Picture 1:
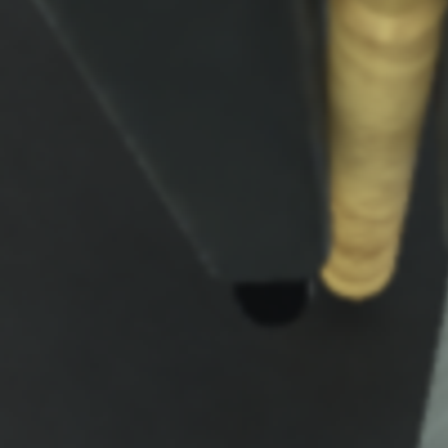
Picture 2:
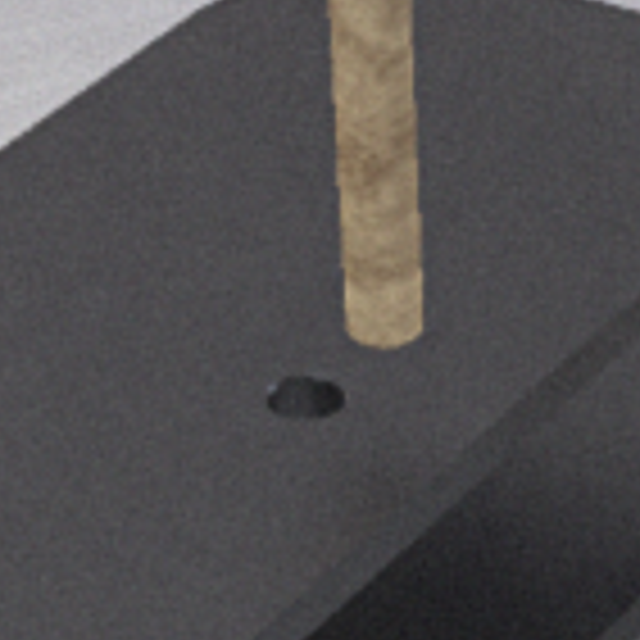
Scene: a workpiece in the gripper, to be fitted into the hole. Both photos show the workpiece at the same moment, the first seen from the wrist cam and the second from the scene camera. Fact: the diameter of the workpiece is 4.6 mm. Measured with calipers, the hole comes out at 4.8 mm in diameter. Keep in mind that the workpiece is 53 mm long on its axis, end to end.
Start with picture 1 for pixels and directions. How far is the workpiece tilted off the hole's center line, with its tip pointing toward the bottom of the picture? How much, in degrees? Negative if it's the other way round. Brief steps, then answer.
Tip at (356, 263)
30 mm back along its center line: (371, 137)
If it were straight, that would be at (373, 126)
The difference has a component of 10.7 px toward the bottom of the picture
At about 19.51 px/mm, that's 10.7 / 19.51 = 0.5 mm
Its tail end leans asin(0.5 / 30) = 1° that way, so its tip points toward the top of the picture
=> -1

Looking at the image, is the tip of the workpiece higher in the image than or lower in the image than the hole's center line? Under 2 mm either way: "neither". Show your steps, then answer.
Tip at (356, 263), hole at (273, 288)
Gap along the axis ≈ 5.7 mm
Pushed straight in, it lands at (353, 282)
Its miss has a component of 7.6 px toward the top of the picture
Scale that way ≈ 14.97 px/mm
Offset = 7.6 / 14.97 = 0.5 mm
=> neither
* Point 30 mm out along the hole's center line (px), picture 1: (267, 165)
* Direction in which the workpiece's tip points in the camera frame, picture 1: [-0.07, 0.31, 0.95]
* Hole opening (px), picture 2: (306, 396)
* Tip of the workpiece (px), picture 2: (385, 334)
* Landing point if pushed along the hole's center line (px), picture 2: (388, 409)

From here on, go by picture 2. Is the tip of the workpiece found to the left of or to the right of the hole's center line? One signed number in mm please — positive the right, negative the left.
5.0

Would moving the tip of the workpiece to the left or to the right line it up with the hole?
Left
